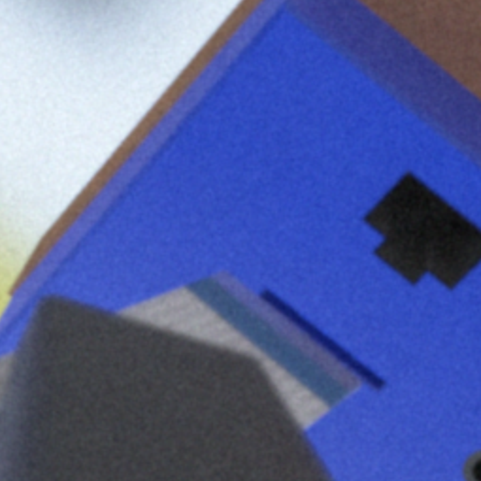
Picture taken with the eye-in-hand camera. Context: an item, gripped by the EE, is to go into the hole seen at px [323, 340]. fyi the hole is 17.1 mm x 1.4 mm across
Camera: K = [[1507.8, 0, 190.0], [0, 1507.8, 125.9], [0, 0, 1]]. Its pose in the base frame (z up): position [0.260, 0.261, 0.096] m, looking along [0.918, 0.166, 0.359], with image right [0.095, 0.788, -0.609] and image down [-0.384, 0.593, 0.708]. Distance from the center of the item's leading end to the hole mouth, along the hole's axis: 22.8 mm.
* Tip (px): [291, 328]
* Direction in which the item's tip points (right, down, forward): [0.38, -0.05, 0.92]
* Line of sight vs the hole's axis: 28°
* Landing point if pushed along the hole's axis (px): [310, 229]

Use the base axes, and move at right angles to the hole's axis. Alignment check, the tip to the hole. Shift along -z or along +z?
+z

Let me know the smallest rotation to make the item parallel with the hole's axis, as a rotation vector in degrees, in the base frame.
[0, 4, -21]

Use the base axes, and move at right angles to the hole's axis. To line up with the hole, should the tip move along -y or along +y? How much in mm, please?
+y, 9.5 mm

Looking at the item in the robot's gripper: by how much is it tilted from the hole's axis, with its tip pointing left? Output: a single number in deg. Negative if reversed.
-16

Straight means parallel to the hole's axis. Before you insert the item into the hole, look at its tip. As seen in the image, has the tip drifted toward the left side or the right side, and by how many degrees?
The right side, 16 degrees

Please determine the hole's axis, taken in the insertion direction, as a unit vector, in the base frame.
[1.00, 0.07, 0.00]

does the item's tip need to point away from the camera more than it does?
no

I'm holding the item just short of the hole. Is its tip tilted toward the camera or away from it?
Away from the camera.

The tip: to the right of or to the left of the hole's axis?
Left

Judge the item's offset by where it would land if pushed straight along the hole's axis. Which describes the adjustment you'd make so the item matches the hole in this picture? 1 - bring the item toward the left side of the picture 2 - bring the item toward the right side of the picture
2

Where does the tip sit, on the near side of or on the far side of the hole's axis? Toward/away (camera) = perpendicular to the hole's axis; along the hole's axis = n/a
Near side

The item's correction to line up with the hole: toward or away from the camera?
Away

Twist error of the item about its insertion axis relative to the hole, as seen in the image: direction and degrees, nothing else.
counterclockwise 7°

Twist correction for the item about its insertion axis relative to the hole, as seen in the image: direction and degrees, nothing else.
clockwise 7°
